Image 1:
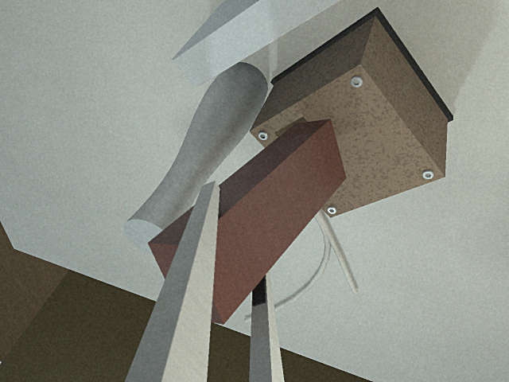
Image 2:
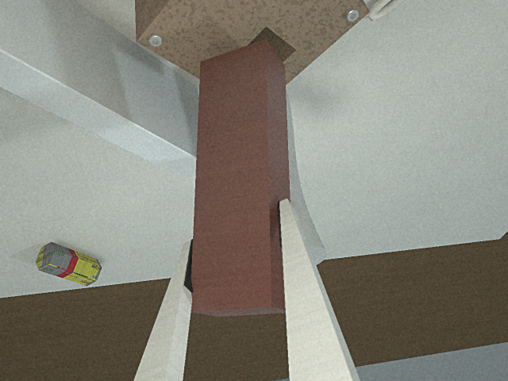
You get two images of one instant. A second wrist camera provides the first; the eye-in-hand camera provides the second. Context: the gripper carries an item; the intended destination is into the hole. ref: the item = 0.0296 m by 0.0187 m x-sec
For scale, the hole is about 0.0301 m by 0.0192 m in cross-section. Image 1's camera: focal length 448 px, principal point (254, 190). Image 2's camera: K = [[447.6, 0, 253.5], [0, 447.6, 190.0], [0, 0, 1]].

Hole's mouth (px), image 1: (307, 146)
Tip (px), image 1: (320, 150)
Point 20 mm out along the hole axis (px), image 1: (297, 172)
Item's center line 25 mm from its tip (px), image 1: (296, 175)
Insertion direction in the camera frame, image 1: [0.31, -0.68, 0.66]
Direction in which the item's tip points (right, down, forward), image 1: [0.53, -0.48, 0.70]
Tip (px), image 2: (243, 63)
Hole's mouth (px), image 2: (257, 61)
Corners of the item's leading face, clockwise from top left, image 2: (200, 61), (265, 39), (284, 65), (223, 84)
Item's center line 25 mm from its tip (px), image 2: (243, 116)
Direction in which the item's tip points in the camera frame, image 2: [-0.01, -0.93, 0.36]
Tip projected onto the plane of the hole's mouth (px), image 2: (239, 48)
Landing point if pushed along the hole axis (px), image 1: (325, 137)

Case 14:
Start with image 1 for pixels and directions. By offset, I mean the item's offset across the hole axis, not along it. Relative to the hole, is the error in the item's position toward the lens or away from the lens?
Toward the lens

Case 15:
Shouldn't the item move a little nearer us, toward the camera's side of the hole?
No

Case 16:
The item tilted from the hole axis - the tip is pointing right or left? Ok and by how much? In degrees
16 degrees right

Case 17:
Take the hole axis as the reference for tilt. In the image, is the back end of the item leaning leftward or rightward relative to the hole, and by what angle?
Leftward, 16°

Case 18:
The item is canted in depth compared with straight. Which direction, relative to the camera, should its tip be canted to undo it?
Toward the camera

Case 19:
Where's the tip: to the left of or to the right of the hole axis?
Right

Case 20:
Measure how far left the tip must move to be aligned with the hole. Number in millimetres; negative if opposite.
+6.9

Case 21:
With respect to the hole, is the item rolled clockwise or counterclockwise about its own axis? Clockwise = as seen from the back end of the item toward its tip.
Clockwise

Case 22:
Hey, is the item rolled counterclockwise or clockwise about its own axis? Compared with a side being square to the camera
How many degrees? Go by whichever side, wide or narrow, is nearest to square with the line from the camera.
34 degrees clockwise

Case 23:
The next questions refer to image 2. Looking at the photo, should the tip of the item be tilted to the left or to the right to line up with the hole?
To the left.

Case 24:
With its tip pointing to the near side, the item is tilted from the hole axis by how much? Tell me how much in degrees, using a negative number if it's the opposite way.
+13

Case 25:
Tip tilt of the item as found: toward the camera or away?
As found, the tip is tilted 13° toward the camera.
